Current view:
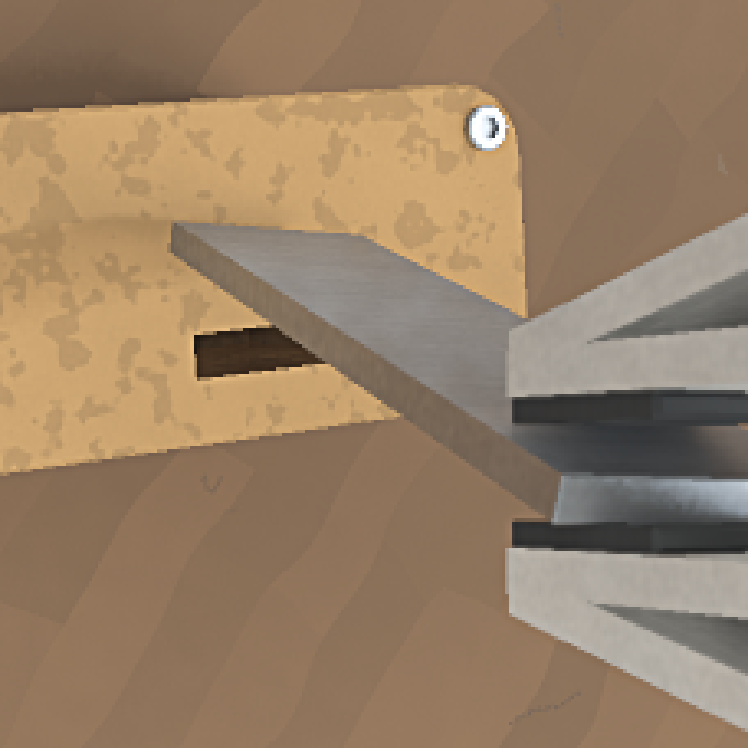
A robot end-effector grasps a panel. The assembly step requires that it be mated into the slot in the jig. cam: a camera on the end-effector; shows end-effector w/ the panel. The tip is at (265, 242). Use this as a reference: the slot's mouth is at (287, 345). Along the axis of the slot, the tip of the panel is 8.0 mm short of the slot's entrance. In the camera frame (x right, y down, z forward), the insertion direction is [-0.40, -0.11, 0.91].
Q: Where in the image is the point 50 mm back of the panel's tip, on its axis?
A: (459, 356)
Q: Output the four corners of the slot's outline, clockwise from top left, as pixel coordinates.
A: (192, 334), (375, 313), (378, 356), (196, 380)
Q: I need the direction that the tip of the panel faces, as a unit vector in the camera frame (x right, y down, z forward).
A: [-0.29, -0.31, 0.90]
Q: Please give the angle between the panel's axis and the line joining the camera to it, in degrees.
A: 22.7°
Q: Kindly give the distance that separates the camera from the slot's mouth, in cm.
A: 21.3 cm
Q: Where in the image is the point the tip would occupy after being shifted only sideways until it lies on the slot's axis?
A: (320, 349)
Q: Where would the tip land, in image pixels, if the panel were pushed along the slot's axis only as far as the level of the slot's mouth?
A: (234, 242)
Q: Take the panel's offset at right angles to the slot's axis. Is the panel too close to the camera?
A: Yes.
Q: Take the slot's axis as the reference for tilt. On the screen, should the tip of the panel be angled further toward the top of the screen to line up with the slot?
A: No
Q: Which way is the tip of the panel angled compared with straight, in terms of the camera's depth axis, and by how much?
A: Away from the camera, 5.7°
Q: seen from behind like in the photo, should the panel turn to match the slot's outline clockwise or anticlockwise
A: anticlockwise
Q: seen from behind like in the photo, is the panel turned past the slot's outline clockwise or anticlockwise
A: clockwise
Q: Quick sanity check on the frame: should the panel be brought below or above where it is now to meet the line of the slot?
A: Below
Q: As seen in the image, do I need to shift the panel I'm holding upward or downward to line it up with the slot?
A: downward
